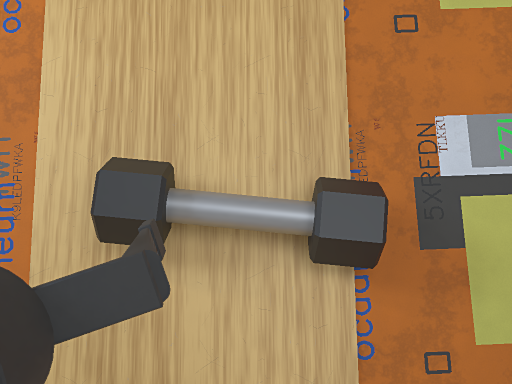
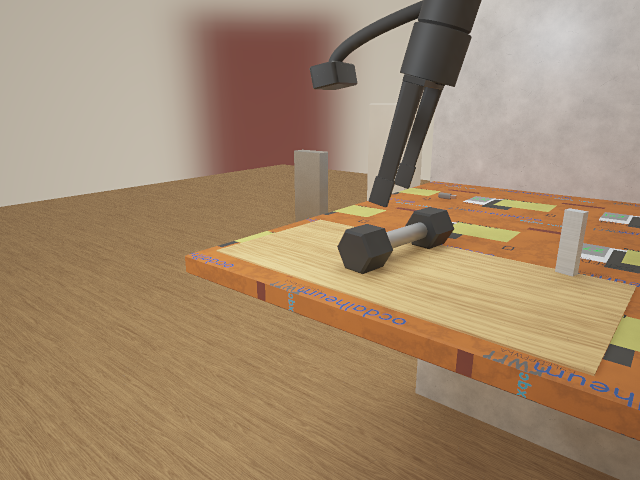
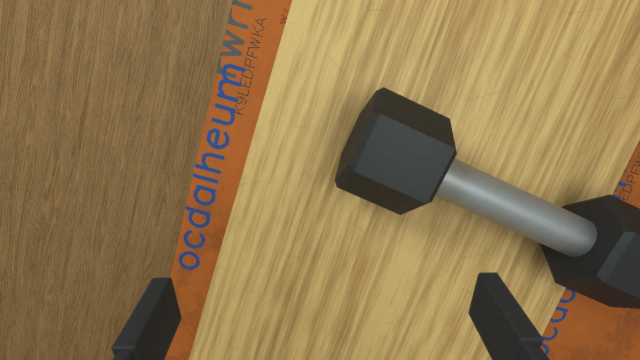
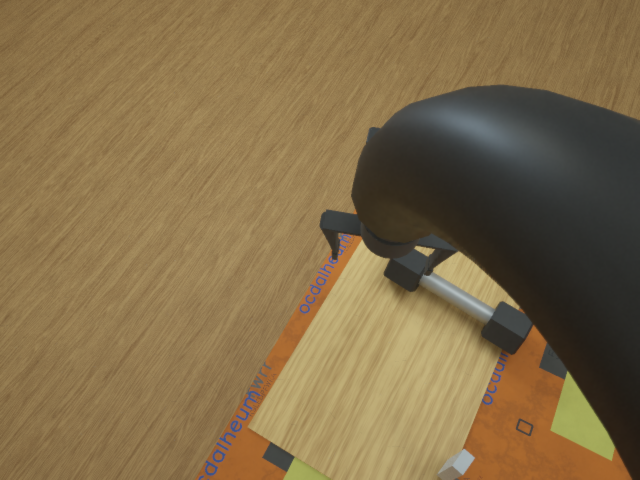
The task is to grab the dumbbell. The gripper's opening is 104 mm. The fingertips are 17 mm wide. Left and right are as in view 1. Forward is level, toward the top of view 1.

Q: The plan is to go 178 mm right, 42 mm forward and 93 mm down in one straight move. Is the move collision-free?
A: No
